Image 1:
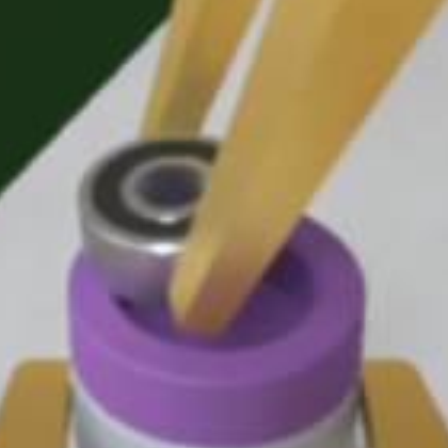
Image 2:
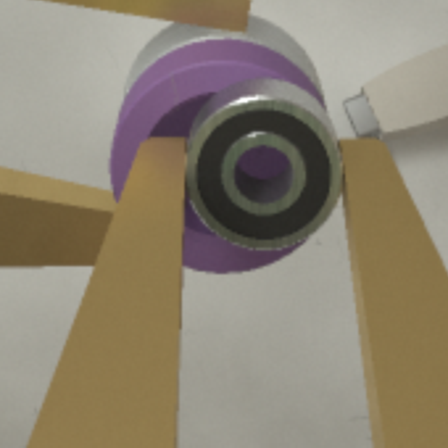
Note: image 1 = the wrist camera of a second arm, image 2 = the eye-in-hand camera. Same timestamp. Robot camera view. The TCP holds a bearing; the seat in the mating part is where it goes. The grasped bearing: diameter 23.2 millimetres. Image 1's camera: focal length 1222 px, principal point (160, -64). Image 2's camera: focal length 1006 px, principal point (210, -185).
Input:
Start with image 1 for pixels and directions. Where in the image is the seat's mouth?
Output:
(216, 276)

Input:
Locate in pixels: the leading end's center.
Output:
(176, 240)

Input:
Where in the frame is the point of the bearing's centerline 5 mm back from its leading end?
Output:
(173, 207)

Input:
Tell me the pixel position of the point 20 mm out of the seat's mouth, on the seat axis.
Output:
(217, 132)

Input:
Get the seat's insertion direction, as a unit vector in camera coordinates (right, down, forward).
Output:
[0.01, 0.93, 0.38]

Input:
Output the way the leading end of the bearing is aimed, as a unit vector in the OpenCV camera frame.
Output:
[0.08, 0.90, 0.42]

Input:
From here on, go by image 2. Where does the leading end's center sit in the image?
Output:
(263, 151)

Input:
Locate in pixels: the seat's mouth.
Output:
(223, 170)

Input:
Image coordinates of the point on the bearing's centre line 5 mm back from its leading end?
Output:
(263, 165)

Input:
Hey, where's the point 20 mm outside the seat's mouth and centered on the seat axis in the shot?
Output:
(224, 243)

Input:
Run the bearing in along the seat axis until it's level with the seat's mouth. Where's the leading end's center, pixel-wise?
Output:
(262, 147)

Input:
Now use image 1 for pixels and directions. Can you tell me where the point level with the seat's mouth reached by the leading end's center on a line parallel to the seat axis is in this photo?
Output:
(176, 249)

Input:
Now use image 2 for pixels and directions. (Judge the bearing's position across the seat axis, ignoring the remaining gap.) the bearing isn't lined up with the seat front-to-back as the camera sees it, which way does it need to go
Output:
back, away from the camera

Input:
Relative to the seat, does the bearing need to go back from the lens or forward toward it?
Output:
Back from the lens, 3.5 mm.

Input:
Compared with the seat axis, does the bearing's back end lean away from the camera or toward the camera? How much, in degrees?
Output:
4 degrees toward

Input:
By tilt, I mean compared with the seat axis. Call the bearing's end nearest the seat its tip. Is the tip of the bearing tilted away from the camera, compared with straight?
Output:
Yes

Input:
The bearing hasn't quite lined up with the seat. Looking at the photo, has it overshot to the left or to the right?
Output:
It has overshot to the right.

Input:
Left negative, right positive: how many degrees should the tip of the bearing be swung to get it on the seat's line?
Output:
-2°

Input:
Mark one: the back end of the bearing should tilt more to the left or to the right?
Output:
right

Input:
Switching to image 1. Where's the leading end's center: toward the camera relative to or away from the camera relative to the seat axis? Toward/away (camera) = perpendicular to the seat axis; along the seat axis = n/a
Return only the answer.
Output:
away
